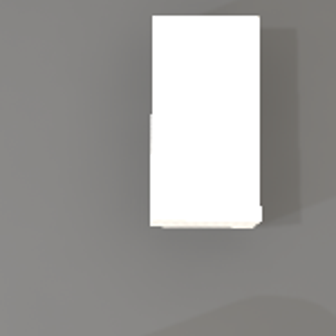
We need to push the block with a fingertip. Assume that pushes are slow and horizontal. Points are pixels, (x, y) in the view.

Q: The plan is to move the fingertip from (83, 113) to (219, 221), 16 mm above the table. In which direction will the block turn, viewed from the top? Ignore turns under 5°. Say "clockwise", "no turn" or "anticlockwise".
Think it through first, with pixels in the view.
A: In the view, it goes mostly right.
The center of mass is at (203, 122).
The push's line passes below the center of mass.
Pushing right, below the center of mass, turns it counterclockwise.
Answer: anticlockwise
